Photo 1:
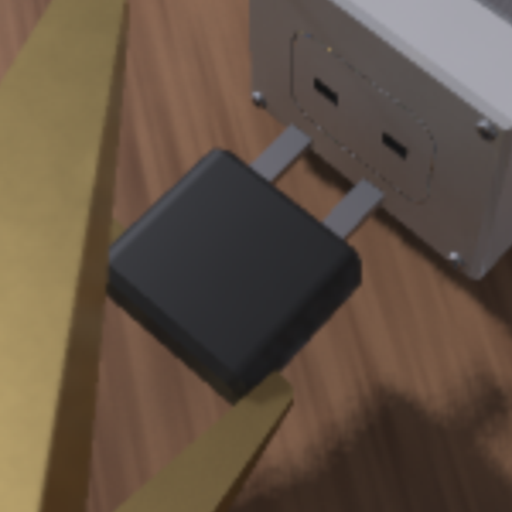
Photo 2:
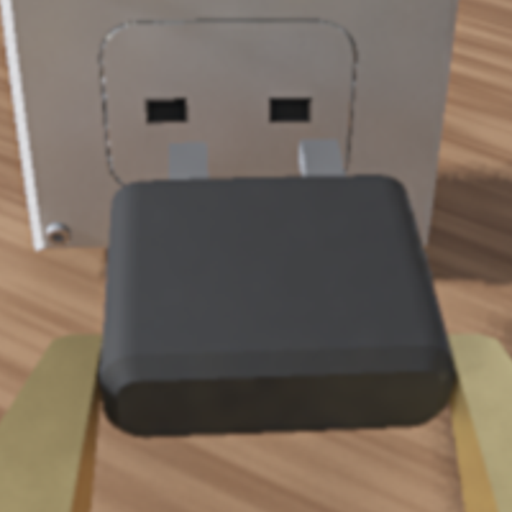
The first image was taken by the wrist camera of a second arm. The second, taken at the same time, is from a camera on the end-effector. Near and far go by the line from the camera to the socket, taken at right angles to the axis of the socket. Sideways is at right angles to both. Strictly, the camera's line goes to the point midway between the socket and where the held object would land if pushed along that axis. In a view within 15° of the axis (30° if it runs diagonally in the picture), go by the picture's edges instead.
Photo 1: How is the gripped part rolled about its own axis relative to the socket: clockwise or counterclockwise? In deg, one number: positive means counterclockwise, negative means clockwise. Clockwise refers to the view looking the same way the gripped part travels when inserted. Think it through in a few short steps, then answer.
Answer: Across its tip, its midline runs from [292, 127] to [385, 197]
Matched to the socket, that would run from [292, 127] to [385, 197]
So it's rolled about 0°
Answer: 0

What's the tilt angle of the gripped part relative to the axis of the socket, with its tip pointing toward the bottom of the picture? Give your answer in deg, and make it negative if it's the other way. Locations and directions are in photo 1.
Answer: -3

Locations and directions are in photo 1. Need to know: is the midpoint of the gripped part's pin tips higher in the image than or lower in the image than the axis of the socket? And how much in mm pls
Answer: 4.1 mm lower
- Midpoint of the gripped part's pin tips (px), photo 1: [338, 161]
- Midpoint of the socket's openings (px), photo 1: [359, 118]
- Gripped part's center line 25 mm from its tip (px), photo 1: [266, 234]
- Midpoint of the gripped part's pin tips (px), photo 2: [253, 148]
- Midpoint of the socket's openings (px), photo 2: [228, 110]
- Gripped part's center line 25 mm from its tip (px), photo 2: [263, 242]
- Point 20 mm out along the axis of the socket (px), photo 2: [229, 171]
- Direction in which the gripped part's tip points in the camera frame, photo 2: [-0.05, -0.70, 0.71]
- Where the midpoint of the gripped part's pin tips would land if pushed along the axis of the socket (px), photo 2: [251, 112]
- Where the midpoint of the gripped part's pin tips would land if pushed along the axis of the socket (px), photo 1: [372, 130]

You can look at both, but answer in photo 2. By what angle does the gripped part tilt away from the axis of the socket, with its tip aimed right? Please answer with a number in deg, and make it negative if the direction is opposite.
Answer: -2

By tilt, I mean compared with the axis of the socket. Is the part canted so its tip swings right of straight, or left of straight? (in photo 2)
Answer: Left
